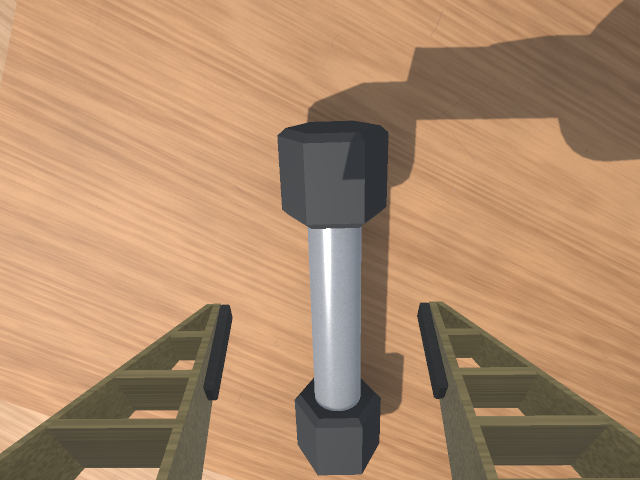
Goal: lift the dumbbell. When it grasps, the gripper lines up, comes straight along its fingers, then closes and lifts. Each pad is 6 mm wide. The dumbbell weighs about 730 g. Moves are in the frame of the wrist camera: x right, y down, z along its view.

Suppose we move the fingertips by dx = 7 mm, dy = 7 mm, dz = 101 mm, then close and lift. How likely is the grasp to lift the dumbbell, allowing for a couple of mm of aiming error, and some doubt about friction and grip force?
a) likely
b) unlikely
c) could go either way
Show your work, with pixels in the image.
Open fingertips: (288, 290) and (386, 289)
Their height above the table: 14 mm
Way in: clear.
The fingers overlap it by 20 mm from their tips.
Width at the pads: 23 mm
Once gripped, the pads press on it head-on.
Weight: about 730 g
Center of mass: (336, 312)
The pads can hold that.
Answer: a

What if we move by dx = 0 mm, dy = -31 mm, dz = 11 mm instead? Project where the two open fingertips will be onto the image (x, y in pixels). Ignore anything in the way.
(239, 193) and (408, 191)
